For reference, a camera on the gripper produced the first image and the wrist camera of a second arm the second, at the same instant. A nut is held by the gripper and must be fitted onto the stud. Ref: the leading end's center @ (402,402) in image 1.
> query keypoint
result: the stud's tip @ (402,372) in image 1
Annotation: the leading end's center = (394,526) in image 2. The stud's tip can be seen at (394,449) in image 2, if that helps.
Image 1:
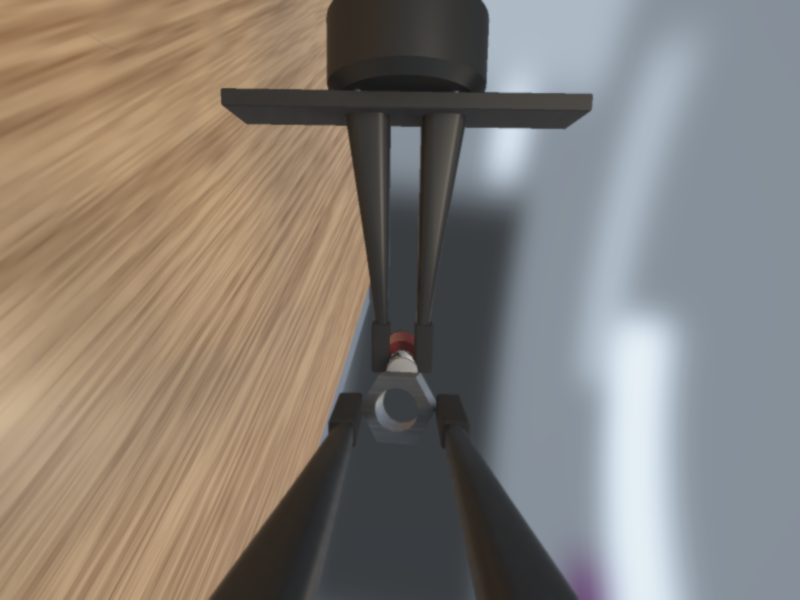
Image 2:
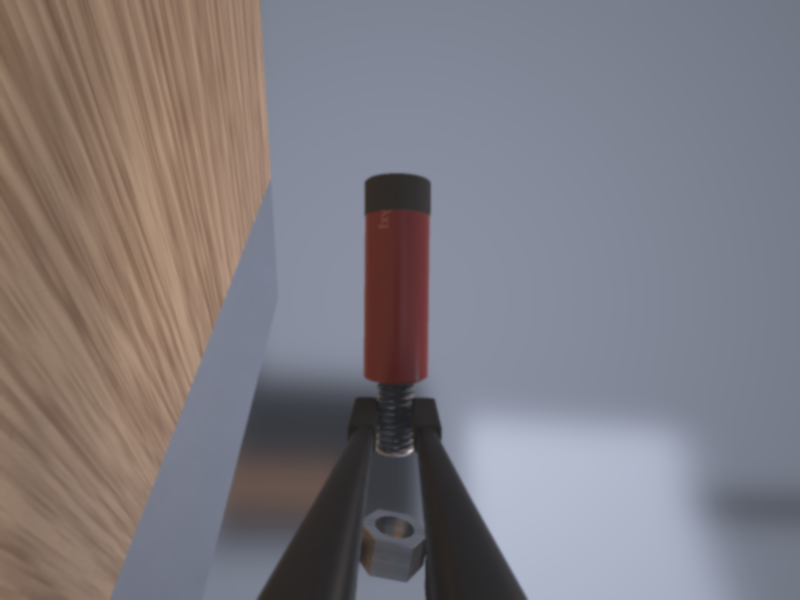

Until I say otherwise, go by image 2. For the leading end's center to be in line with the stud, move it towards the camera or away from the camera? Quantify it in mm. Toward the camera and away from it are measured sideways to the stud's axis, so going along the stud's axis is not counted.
Towards, 4.6 mm

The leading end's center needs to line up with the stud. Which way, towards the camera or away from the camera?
Towards

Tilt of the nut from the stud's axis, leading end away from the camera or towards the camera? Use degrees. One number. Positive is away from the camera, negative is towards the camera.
2
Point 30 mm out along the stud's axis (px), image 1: (402,390)
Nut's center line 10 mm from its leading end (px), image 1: (396,409)
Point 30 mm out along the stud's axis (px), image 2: (393,548)
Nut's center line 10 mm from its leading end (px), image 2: (388,558)
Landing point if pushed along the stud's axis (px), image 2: (395,443)
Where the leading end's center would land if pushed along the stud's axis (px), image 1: (402,384)
